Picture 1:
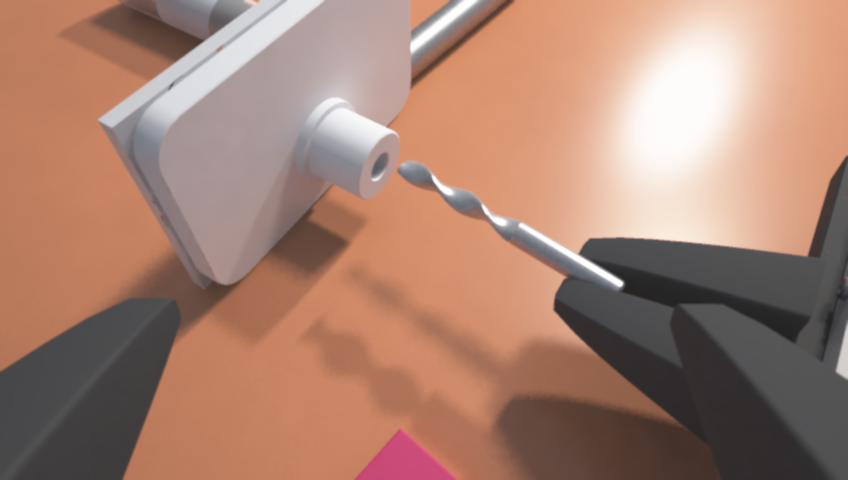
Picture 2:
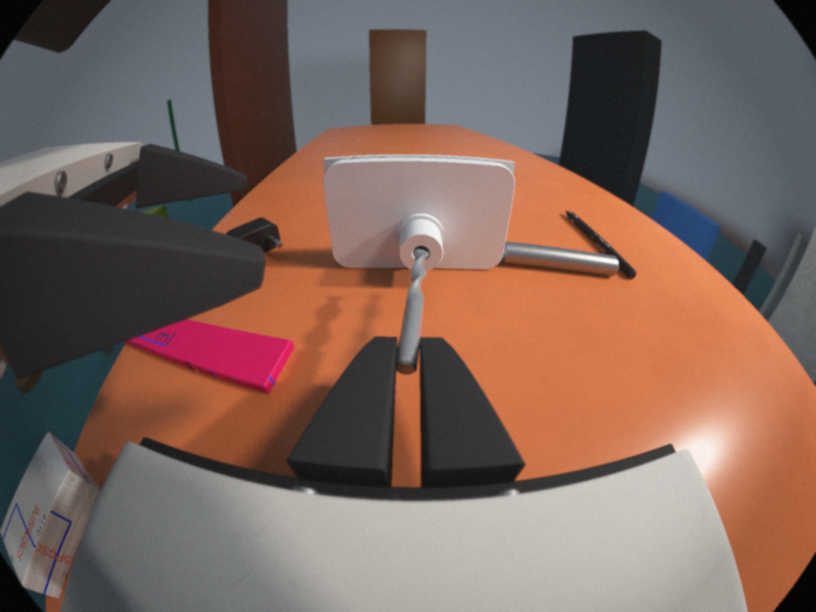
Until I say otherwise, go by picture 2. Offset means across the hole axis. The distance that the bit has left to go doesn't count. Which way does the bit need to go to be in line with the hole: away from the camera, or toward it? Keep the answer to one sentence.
It needs to go away from the camera.
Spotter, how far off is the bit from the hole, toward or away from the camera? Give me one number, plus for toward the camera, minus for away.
+5.1 mm
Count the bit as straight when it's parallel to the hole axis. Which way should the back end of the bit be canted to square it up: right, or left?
It should be canted right.
